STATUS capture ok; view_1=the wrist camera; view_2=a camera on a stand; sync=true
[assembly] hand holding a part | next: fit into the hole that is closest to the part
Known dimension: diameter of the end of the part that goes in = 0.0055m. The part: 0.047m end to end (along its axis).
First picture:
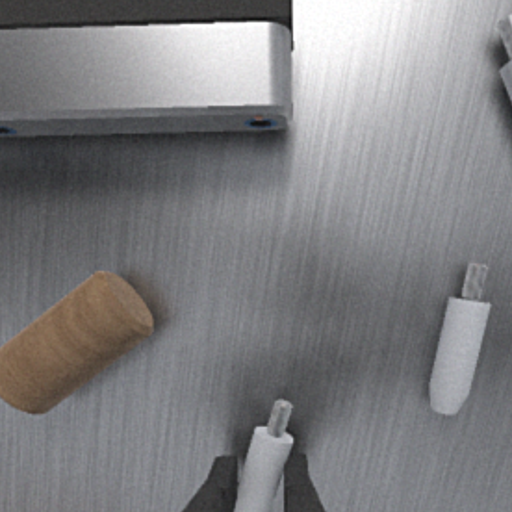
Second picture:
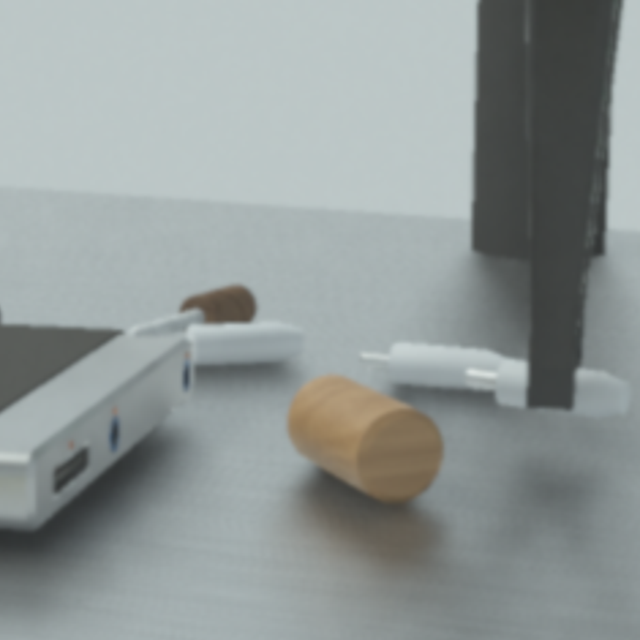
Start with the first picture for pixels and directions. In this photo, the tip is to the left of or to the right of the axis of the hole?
right
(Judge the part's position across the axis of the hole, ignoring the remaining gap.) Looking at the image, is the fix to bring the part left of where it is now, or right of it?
The fix is to bring it left.
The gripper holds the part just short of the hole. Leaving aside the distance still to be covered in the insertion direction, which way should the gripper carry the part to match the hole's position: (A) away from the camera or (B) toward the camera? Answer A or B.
A
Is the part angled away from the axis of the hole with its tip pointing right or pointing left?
right
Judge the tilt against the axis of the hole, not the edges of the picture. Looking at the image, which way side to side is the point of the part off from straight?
Right
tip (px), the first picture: (284, 402)
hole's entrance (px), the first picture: (260, 123)
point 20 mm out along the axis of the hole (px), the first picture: (263, 201)
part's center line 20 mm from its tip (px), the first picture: (266, 460)
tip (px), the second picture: (467, 376)
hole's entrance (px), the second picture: (186, 375)
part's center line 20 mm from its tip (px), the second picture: (534, 385)
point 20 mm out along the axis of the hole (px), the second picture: (257, 379)
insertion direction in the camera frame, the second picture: [-0.99, -0.05, 0.10]
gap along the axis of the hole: 78.0 mm
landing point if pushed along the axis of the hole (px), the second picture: (190, 362)
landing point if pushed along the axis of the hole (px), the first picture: (276, 119)
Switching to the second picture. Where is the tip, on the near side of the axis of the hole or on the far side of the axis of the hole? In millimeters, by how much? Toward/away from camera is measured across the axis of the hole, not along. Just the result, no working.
3.9 mm to the far side
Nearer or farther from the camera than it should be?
farther
